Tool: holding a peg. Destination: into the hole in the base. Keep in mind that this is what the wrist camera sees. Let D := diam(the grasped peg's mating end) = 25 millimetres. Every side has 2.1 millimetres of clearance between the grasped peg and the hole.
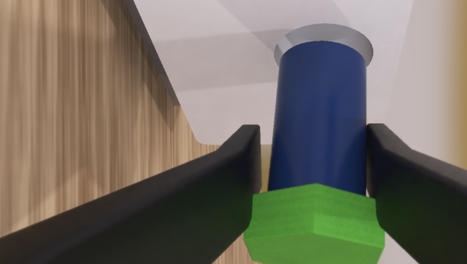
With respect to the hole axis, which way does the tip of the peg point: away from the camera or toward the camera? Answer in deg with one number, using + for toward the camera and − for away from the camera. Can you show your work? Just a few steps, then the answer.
If it were straight, the peg would be seen about 55° from end-on
It's seen about 55° from end-on
Its rear end leans 55 - 55 = 0°
=> 0
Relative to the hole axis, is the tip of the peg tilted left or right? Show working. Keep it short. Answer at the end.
Tip at (322, 67)
50 mm back along its center line: (314, 238)
If it were straight, that would be at (326, 238)
The difference has a component of 11.6 px left
At about 4.12 px/mm, that's 11.6 / 4.12 = 2.8 mm
Its rear end leans asin(2.8 / 50) = 3° that way, so its tip points right
=> Right
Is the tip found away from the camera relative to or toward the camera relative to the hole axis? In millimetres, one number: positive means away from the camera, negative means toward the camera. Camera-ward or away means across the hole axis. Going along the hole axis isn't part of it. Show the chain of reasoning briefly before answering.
Tip at (322, 67), hole at (323, 55)
Gap along the axis ≈ 5.3 mm
Pushed straight in, it lands at (322, 52)
Its miss has a component of 2.9 px toward the camera
Scale that way ≈ 2.04 px/mm
Offset = 2.9 / 2.04 = 1.4 mm
=> -1.4
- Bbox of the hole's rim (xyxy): [274, 23, 373, 82]
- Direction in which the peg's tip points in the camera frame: [0.05, -0.89, 0.46]
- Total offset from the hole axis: 1.4 mm
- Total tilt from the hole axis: 3°
